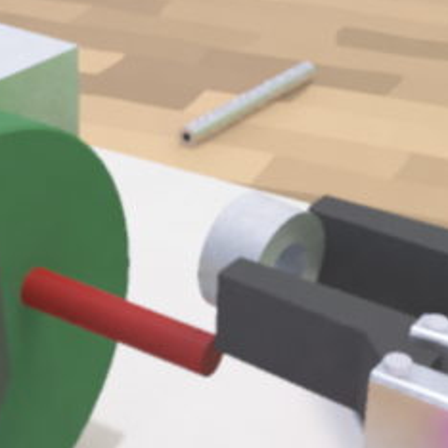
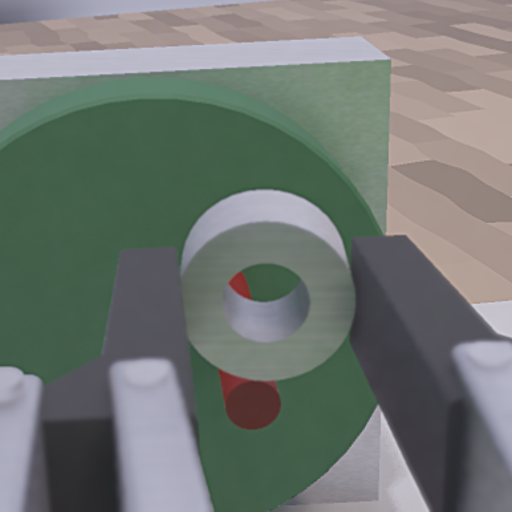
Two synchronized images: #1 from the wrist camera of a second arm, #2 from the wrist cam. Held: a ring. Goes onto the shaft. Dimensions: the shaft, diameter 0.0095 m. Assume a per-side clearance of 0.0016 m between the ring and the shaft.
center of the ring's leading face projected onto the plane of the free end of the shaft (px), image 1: [221, 244]
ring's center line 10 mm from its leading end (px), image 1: [275, 266]
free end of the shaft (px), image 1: [212, 356]
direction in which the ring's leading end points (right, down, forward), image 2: [0.08, -0.34, 0.94]
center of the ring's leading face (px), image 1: [236, 249]
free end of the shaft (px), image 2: [253, 405]
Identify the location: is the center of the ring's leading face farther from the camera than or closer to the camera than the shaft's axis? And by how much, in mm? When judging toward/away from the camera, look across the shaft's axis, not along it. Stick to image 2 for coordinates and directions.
closer, 25.8 mm
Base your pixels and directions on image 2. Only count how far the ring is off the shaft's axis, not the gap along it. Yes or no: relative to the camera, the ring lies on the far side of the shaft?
No
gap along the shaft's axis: 3.5 mm
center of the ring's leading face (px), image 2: [263, 266]
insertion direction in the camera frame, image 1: [-0.85, -0.26, 0.47]
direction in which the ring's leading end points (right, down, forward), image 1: [-0.79, -0.31, 0.53]
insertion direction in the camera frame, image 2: [-0.02, -0.32, 0.95]
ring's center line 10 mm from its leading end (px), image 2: [265, 293]
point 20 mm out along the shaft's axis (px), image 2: [269, 474]
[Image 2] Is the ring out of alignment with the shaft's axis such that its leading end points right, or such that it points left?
right
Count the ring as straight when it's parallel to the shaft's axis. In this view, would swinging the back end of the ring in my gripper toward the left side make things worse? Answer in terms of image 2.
Yes
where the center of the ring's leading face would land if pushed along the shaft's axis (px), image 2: [260, 257]
